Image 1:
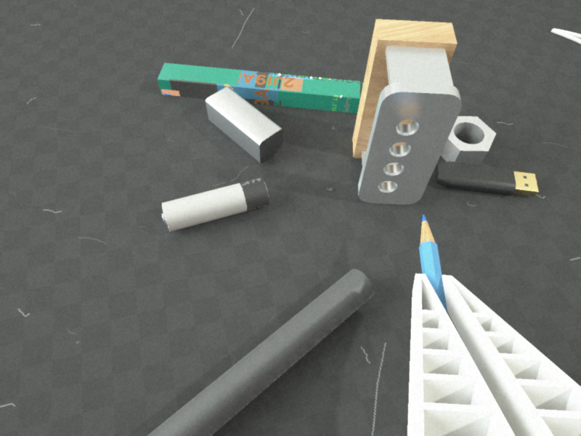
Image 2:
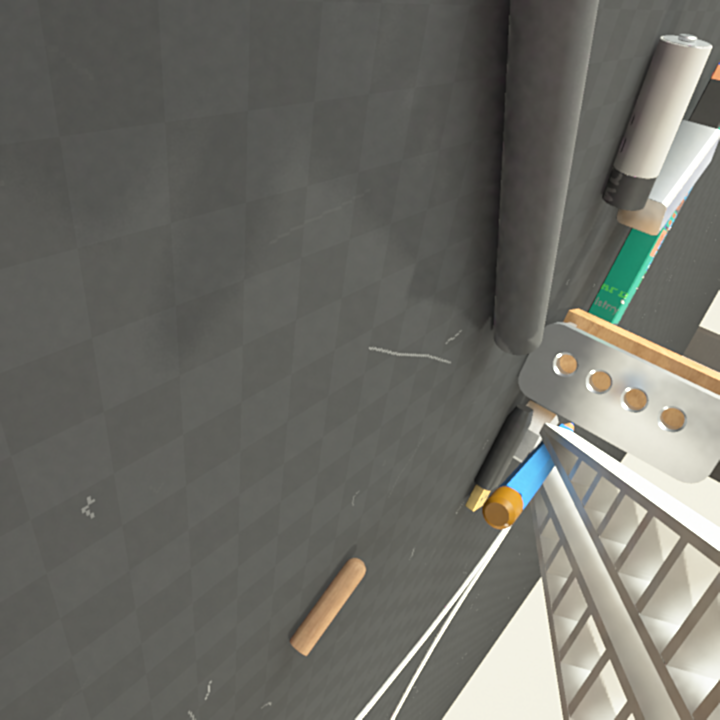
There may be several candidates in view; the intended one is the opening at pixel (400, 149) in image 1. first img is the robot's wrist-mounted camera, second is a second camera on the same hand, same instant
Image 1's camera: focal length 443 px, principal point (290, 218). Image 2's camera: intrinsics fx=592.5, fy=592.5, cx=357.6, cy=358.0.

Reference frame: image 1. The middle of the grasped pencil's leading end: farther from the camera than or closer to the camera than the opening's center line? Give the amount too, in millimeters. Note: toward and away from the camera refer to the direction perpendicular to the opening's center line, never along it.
13.6 mm farther
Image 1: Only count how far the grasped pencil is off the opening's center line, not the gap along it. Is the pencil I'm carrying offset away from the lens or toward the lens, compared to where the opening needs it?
It's offset away from the lens.
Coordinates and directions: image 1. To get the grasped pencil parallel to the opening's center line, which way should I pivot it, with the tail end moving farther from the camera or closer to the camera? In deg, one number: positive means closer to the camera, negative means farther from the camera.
-5
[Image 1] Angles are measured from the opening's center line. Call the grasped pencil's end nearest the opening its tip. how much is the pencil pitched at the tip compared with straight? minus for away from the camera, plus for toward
-5°
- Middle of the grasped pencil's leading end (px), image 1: (423, 215)
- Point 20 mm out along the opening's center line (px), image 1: (404, 185)
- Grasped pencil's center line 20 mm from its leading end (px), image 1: (429, 254)
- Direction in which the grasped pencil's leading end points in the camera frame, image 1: [0.08, -0.78, 0.62]
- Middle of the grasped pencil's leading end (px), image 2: (572, 423)
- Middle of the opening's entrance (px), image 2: (634, 400)
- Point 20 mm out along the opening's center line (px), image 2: (622, 410)
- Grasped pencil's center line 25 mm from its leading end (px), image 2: (556, 442)
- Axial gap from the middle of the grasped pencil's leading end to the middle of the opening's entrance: 26.6 mm
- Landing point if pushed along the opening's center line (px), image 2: (591, 408)
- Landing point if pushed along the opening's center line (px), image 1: (417, 167)
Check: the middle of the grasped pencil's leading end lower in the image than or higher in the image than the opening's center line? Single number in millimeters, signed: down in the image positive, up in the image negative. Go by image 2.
5.1
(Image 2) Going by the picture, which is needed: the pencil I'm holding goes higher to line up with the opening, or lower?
higher
